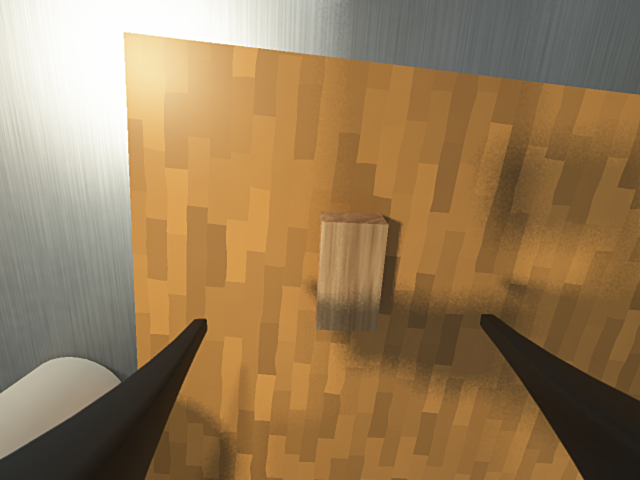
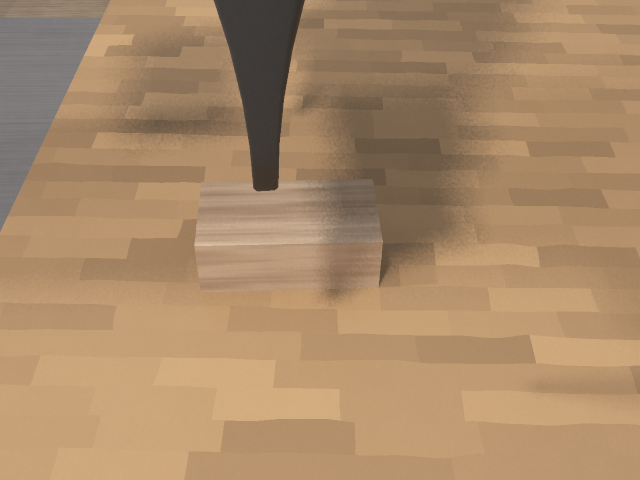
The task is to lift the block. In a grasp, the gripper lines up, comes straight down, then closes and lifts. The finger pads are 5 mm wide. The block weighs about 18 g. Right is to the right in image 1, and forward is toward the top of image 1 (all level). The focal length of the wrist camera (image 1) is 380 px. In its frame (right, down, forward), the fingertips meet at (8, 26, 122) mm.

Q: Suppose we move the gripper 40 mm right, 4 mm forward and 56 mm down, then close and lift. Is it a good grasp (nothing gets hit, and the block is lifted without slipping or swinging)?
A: No.
